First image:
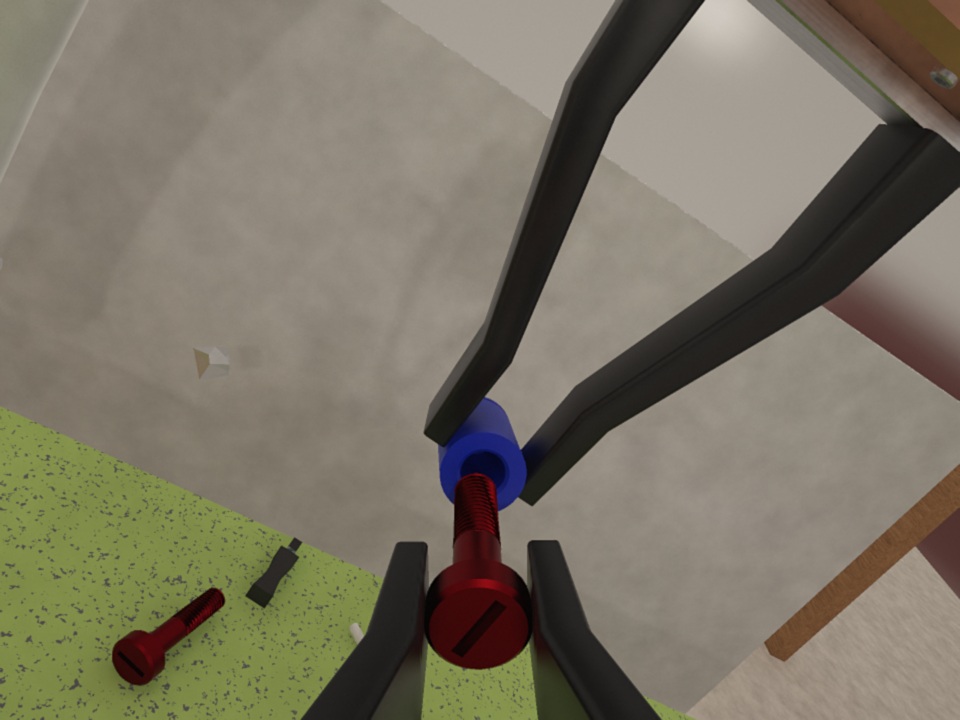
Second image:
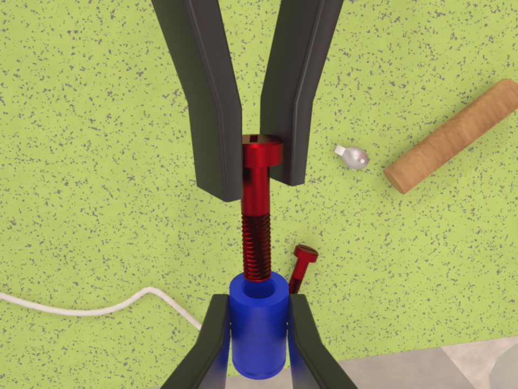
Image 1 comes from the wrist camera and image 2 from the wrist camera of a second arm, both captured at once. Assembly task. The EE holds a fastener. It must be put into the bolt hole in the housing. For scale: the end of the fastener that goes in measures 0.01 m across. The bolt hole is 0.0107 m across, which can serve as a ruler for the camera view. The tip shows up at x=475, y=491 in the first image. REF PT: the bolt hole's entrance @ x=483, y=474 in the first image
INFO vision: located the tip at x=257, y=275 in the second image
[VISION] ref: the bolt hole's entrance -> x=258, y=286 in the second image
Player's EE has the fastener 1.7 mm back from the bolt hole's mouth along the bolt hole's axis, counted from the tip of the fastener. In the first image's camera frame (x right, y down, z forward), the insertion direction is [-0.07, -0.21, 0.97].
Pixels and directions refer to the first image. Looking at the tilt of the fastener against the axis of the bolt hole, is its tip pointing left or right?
right
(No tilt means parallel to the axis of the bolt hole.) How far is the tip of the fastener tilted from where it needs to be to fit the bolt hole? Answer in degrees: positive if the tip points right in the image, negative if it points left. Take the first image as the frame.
+4°
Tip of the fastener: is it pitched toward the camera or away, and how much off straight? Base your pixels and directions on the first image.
Toward, 6°
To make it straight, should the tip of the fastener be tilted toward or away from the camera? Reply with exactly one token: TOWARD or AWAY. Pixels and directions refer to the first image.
AWAY
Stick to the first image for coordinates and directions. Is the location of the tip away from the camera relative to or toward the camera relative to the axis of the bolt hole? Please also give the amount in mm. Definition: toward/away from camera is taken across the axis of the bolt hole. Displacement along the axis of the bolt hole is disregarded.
3.1 mm away
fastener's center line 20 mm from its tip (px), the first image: x=476, y=538
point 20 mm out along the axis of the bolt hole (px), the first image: x=490, y=508
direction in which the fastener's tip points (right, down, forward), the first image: [-0.02, -0.33, 0.95]
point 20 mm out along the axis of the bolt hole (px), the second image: x=258, y=236
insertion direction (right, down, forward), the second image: [0.00, 0.90, 0.43]
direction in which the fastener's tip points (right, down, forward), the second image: [0.02, 0.95, 0.31]
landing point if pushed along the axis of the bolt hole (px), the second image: x=257, y=279
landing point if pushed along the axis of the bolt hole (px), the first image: x=475, y=488
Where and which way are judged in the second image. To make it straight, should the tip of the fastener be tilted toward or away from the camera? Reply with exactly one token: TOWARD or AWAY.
AWAY
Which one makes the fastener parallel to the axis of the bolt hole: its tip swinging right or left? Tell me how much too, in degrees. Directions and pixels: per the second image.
1 degree left
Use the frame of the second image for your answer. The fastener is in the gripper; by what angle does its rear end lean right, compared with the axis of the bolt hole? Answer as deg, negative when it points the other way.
-1
